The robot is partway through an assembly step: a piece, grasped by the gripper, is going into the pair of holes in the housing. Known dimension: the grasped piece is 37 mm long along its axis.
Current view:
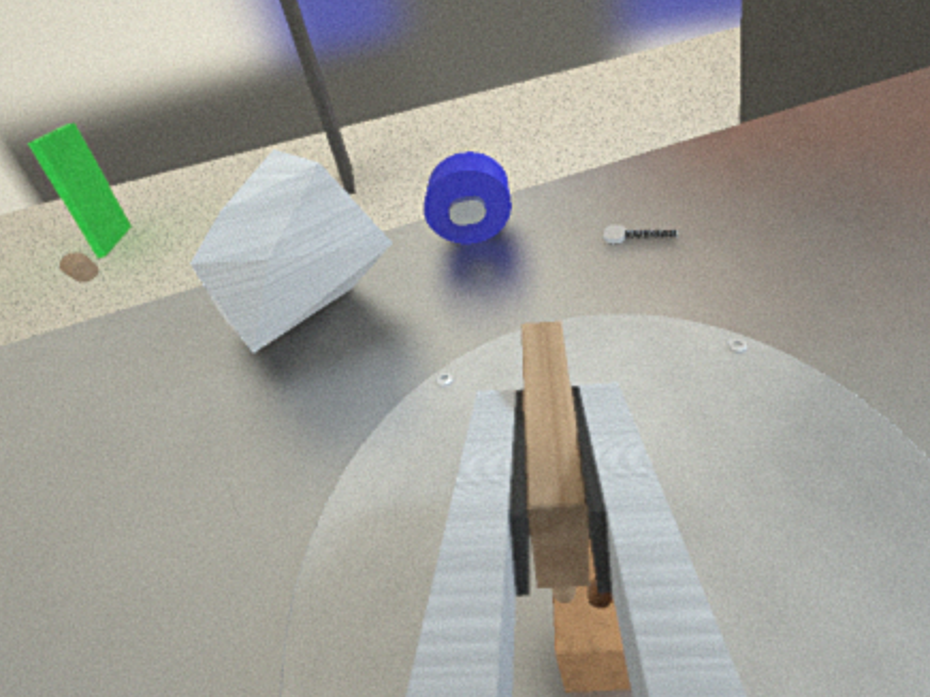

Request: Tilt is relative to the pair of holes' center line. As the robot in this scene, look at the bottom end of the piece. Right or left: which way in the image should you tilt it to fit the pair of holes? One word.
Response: right

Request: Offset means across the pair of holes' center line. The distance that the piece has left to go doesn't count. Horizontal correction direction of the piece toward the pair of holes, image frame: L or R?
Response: R

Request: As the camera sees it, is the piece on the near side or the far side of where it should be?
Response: the near side

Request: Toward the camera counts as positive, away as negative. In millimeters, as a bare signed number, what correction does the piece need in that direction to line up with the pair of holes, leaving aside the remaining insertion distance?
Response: -2

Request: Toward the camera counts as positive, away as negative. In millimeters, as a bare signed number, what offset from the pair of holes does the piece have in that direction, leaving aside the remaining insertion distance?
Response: 2

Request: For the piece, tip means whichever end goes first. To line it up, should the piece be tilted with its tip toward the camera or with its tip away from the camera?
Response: Tilt it 1.8° with its tip toward the camera.

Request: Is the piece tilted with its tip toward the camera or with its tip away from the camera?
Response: It's tilted 1.8° with its tip away from the camera.

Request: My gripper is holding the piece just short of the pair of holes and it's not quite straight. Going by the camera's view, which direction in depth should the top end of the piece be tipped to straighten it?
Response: Away from the camera
